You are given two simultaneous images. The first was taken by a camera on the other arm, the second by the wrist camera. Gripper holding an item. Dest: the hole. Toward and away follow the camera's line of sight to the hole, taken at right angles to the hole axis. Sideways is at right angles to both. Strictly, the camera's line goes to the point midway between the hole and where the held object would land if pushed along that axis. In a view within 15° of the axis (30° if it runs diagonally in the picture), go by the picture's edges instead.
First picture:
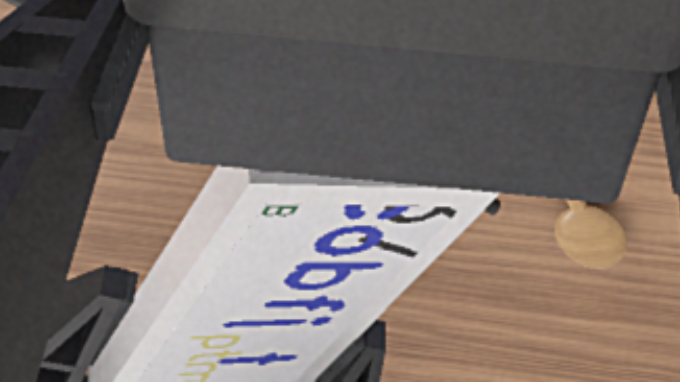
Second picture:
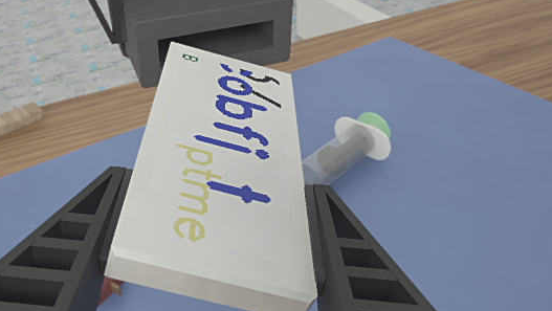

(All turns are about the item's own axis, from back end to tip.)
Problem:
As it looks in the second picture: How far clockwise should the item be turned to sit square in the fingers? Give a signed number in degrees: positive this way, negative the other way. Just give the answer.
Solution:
-12
